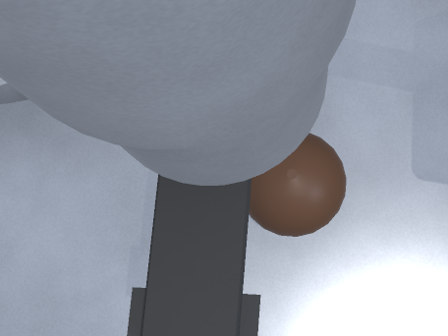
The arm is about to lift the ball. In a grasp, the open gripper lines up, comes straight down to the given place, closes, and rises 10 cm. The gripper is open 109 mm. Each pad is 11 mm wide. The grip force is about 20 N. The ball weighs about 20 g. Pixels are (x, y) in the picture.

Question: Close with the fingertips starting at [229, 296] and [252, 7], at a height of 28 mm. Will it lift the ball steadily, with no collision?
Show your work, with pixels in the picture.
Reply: Way in: clear.
The fingers overlap it by 6 mm from their tips.
They only catch its edge, so the first finger pushes it aside.
Answer: No.
